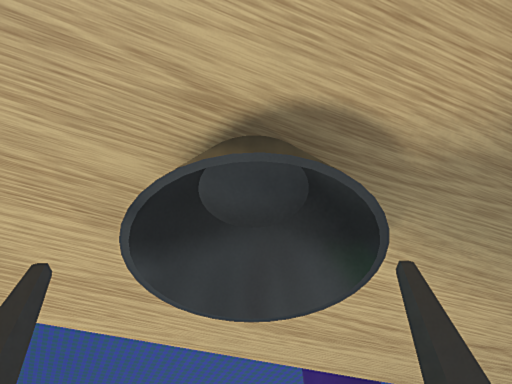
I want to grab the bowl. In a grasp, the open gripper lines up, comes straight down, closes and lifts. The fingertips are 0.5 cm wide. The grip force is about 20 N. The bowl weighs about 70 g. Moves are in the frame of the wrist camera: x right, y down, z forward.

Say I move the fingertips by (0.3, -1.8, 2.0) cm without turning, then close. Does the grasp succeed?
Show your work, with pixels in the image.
Open fingertips: (91, 199) and (386, 198)
Their height above the table: 4.3 cm
Way in: clear.
Between the pads: nothing. They close 0.3 cm short of it.
Answer: No
